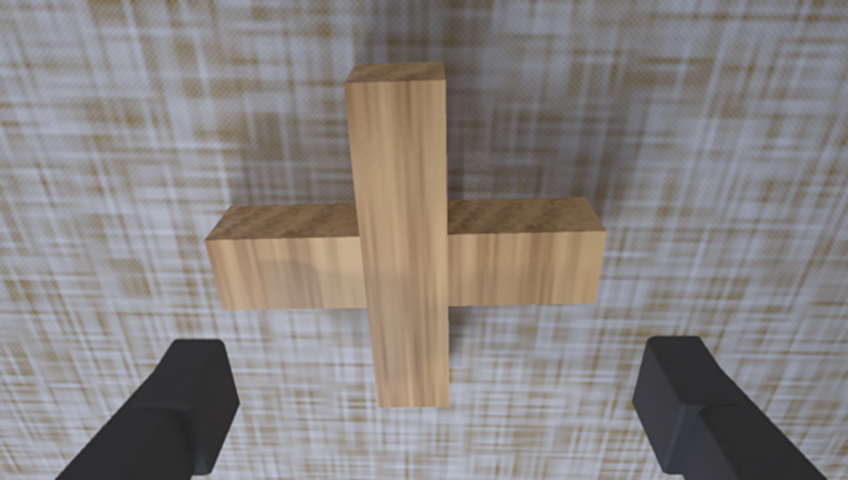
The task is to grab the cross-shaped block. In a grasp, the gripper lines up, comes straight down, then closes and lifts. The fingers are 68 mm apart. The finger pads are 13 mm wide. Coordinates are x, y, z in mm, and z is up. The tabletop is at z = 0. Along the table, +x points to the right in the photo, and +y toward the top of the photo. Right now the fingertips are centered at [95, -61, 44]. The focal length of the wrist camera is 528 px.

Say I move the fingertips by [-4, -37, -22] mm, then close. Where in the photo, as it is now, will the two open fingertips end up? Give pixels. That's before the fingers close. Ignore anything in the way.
[273, 423] and [558, 422]

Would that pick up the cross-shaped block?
No

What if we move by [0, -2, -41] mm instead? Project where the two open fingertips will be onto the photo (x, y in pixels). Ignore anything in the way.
[291, 256] and [576, 253]
